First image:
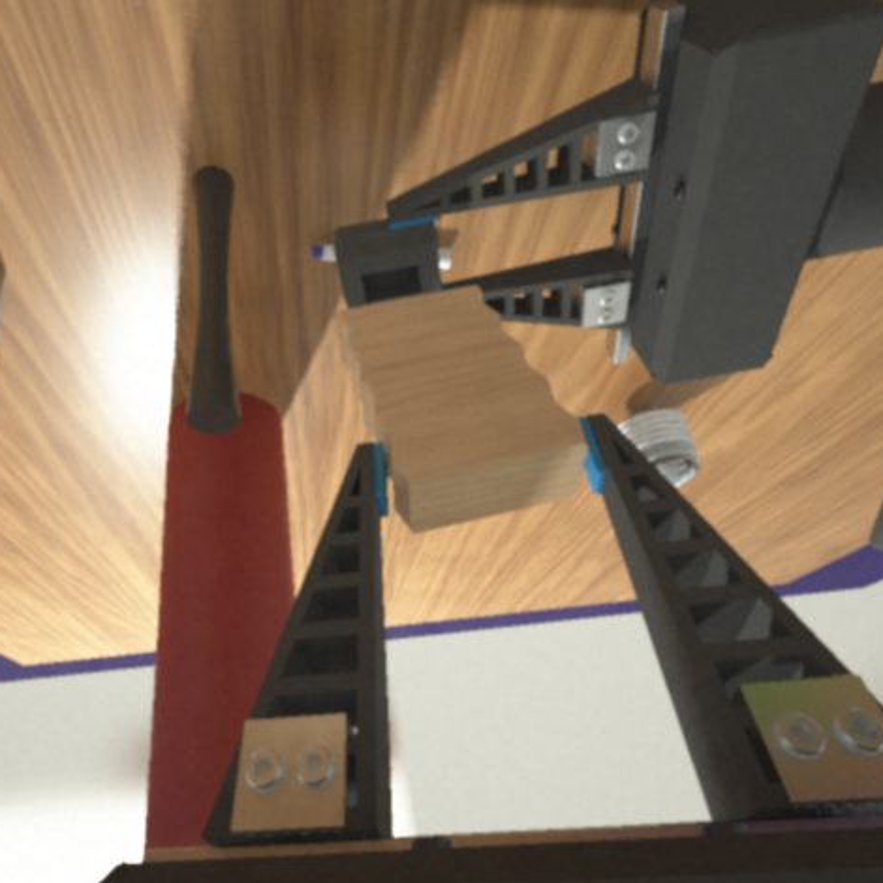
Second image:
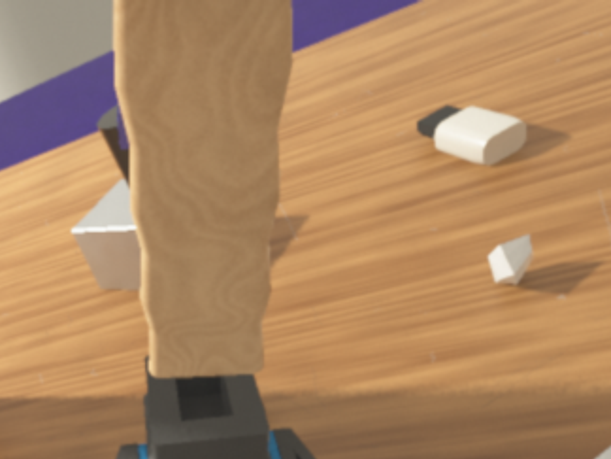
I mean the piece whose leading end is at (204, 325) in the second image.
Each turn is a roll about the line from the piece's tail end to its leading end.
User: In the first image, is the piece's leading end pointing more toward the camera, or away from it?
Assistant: Away
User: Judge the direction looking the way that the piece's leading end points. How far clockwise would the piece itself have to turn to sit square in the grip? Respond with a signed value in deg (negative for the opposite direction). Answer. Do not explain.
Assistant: -6
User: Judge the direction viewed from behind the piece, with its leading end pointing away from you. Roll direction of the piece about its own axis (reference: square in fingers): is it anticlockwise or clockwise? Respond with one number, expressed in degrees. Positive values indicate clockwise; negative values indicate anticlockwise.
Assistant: 6
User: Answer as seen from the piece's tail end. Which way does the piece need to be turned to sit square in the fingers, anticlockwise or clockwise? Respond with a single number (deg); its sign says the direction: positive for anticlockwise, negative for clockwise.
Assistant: 6
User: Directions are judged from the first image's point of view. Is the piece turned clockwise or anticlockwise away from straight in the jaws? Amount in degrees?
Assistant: 6° clockwise
